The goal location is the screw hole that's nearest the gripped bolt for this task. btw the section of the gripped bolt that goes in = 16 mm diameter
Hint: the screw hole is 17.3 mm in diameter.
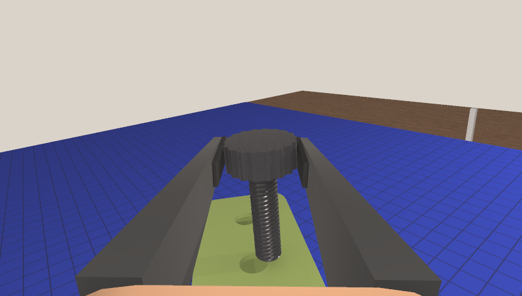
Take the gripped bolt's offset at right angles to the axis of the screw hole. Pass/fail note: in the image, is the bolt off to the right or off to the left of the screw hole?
Off to the right
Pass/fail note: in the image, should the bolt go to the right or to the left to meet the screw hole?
To the left
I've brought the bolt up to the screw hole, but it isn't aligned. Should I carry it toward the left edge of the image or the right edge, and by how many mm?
The left edge, 9.3 mm
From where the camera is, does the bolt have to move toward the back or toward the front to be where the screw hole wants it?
front
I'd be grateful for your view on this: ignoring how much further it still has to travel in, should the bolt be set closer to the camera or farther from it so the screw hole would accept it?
closer
